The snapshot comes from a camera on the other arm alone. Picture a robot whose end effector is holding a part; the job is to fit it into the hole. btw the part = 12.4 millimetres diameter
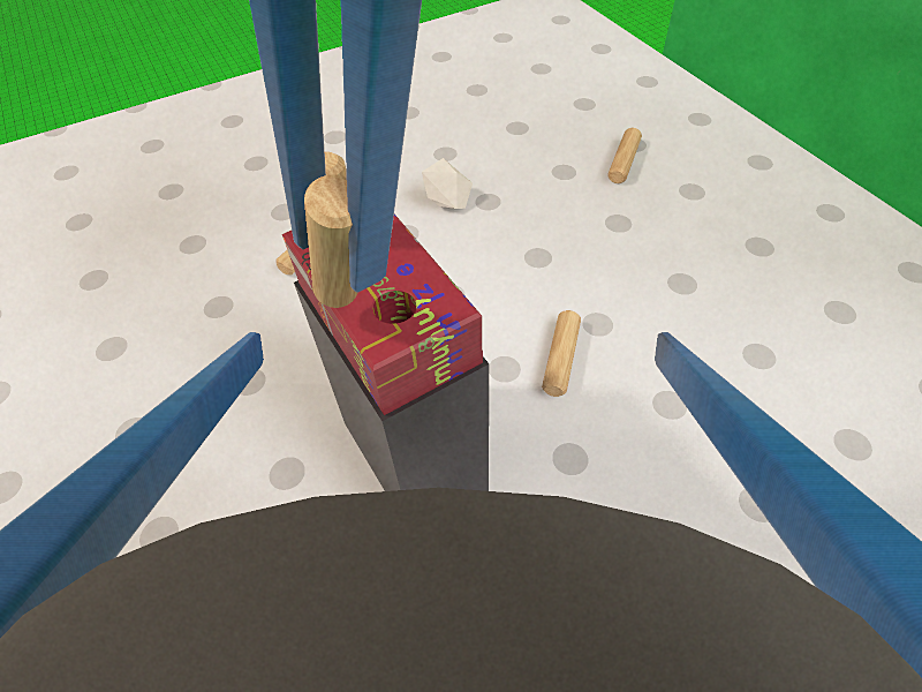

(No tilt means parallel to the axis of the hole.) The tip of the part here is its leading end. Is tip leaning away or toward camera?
away
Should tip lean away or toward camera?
toward
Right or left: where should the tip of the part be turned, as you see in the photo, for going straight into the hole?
right
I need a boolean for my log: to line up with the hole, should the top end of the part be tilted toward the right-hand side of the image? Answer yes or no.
no
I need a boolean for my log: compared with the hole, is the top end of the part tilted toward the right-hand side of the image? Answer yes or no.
yes
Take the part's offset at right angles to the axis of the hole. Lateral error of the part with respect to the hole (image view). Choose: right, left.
Left
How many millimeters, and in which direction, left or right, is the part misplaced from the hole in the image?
15 mm, left
